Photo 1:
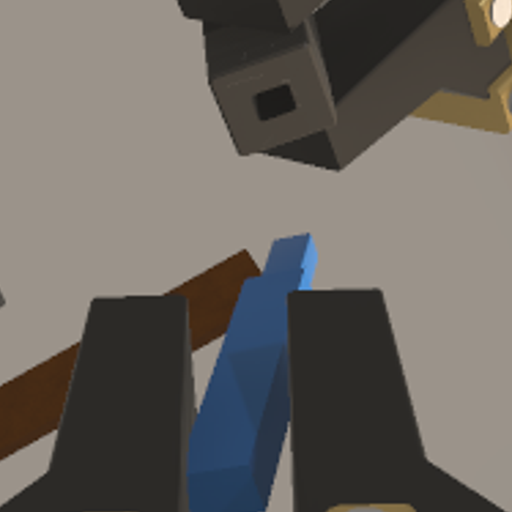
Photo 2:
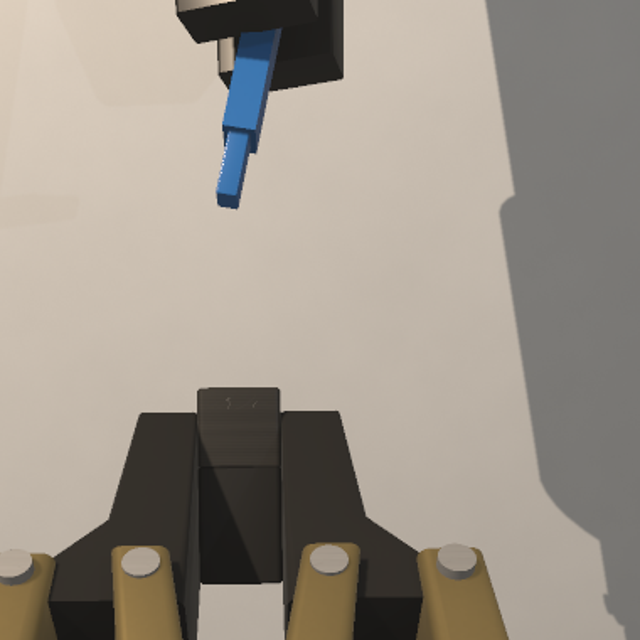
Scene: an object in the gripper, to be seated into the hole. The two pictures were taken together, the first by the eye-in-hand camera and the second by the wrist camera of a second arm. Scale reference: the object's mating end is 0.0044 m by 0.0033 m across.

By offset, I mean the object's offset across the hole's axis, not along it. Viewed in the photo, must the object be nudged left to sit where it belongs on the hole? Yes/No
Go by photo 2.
No
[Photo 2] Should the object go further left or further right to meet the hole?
right
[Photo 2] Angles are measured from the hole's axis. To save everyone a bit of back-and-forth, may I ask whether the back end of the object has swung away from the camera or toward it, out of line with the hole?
Away
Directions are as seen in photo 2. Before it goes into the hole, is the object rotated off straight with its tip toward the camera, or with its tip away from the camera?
It's rotated with its tip toward the camera.
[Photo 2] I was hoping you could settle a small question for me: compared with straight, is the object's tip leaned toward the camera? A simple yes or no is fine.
Yes
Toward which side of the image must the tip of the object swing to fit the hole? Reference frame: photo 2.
Right
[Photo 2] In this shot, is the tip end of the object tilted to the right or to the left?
It's tilted to the left.
